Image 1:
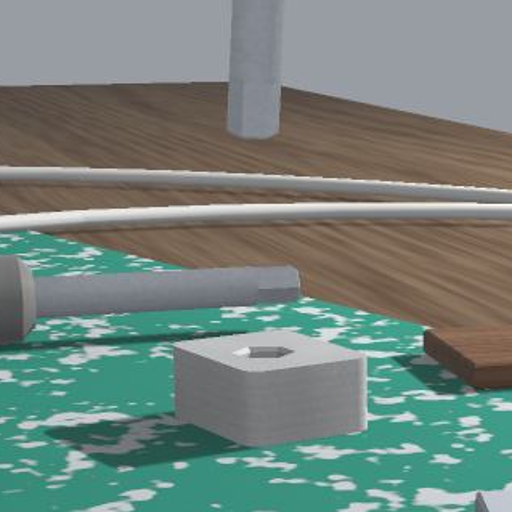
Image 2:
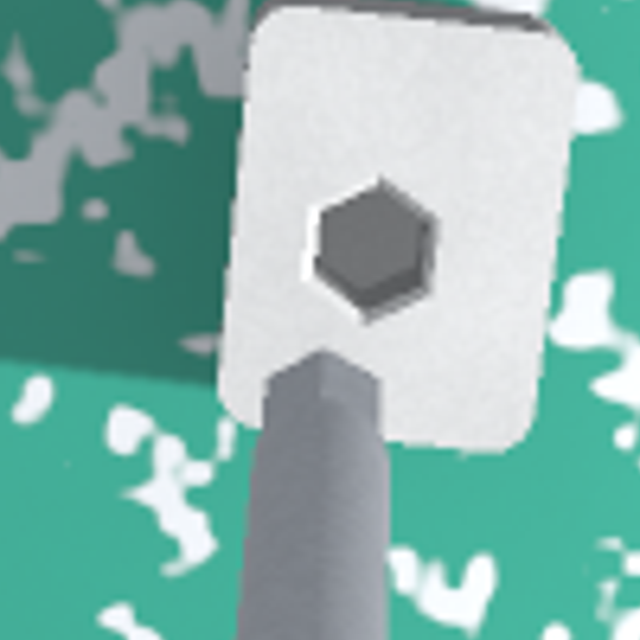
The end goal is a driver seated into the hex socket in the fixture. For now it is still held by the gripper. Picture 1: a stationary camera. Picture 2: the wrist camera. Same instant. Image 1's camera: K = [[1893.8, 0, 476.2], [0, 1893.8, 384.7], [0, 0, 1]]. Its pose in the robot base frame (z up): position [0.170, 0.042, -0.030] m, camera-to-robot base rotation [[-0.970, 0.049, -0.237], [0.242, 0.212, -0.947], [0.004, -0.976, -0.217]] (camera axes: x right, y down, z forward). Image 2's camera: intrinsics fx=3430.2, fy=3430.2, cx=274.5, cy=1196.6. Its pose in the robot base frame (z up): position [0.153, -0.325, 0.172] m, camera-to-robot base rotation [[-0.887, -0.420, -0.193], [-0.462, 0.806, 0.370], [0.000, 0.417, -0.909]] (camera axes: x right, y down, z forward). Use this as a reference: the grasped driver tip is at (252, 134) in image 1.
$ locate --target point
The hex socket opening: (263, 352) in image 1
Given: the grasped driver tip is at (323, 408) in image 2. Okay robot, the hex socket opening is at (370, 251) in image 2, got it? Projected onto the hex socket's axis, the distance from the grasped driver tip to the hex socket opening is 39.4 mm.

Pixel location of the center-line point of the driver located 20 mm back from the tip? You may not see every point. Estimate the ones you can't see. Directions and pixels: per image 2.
(317, 526)
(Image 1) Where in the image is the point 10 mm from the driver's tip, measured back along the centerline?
(255, 76)
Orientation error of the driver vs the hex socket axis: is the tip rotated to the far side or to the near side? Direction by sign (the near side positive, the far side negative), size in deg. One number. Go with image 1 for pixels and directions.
-9
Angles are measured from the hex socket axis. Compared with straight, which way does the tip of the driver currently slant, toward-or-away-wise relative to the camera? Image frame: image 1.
Away from the camera
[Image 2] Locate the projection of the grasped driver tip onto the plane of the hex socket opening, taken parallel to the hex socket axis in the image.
(317, 302)
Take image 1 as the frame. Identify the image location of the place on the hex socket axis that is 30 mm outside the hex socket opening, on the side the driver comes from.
(260, 185)
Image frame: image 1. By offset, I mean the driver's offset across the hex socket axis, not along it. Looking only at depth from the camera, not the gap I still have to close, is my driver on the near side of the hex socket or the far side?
It's on the near side.
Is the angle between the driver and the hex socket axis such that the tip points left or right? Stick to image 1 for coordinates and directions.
Left
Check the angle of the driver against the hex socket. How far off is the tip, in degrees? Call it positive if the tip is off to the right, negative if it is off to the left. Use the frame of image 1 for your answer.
-4°
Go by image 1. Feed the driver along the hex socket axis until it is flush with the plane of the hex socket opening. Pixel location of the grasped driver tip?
(257, 358)
